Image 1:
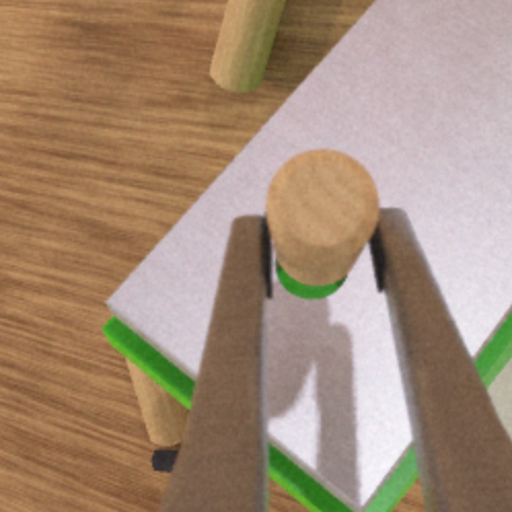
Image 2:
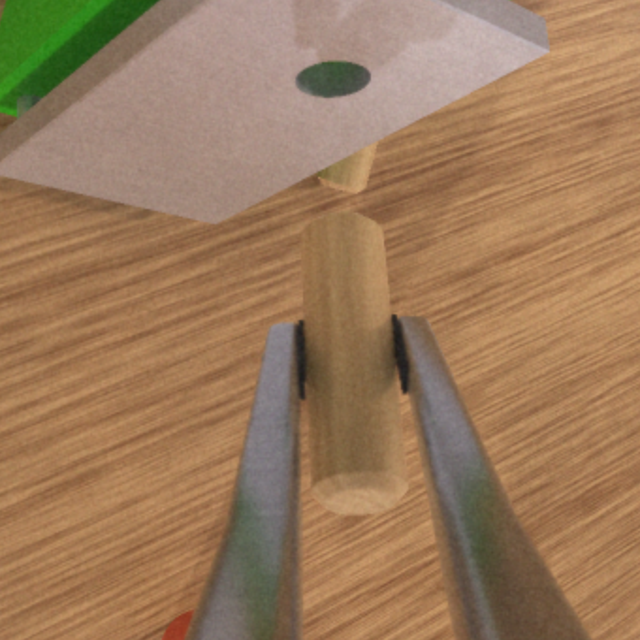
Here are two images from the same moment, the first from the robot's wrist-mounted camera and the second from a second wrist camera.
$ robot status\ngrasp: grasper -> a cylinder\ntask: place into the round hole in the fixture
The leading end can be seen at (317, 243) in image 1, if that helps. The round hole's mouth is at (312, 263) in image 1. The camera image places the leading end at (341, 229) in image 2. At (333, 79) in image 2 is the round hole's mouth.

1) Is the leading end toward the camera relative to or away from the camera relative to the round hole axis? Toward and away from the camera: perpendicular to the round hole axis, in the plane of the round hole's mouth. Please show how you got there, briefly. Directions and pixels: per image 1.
Image 1: leading end at (317, 243), round hole at (312, 263)
Image 2: leading end at (341, 229), round hole at (333, 79)
Let g be the gap along the axis, d the offset away from image 1's camera, and s the offset to the right in image 1
s ≈ 0.8 mm
In image 1 it looks 2.8 mm out along the axis: 0.34 g + 0.94 d - 0.01 s = 2.8
In image 2 it looks 21.5 mm out along the axis: 0.88 g + 0.47 d - 0.03 s = 21.5
Solving: g = 28.3 mm, d = -7.3 mm
So: toward
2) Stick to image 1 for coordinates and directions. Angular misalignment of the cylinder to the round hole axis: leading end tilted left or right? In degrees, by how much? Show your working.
Leading end at (317, 243)
30 mm back along its center line: (320, 216)
If it were straight, that would be at (315, 150)
The difference has a component of 3.7 px right
At about 8.74 px/mm, that's 3.7 / 8.74 = 0.4 mm
Its rear end leans asin(0.4 / 30) = 1° that way, so its leading end points left
So: left, 1°
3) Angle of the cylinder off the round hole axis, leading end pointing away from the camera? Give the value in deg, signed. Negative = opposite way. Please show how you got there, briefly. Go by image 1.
If it were straight, the cylinder would be seen about 21° from end-on
It's seen about 6° from end-on
Its rear end leans 21 - 6 = 15° toward the camera, so its leading end points away from the camera
So: 15
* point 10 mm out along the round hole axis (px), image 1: (311, 241)
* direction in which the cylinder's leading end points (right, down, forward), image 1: [0.02, 0.21, 0.98]
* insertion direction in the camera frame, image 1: [0.04, 0.46, 0.89]
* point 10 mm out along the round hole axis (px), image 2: (336, 136)
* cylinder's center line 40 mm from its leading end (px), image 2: (360, 494)
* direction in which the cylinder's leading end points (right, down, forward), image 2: [-0.04, -0.82, 0.57]
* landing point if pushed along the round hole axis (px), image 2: (329, 58)
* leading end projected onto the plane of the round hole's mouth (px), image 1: (318, 305)
